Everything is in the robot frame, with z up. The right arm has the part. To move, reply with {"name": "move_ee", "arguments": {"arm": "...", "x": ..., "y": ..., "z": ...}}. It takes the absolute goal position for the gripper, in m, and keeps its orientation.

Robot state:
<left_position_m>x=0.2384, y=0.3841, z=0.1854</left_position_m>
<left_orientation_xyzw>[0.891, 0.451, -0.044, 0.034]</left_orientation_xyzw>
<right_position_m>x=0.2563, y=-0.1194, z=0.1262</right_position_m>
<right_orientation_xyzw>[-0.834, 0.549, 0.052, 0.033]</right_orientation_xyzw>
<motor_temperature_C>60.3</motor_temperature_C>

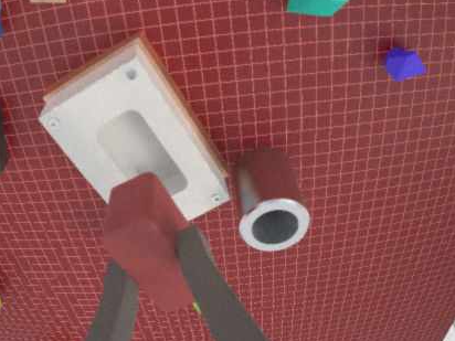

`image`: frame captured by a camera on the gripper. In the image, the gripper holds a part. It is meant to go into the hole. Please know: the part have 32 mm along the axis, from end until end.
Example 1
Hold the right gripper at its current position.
{"name": "move_ee", "arguments": {"arm": "right", "x": 0.2563, "y": -0.1194, "z": 0.1262}}
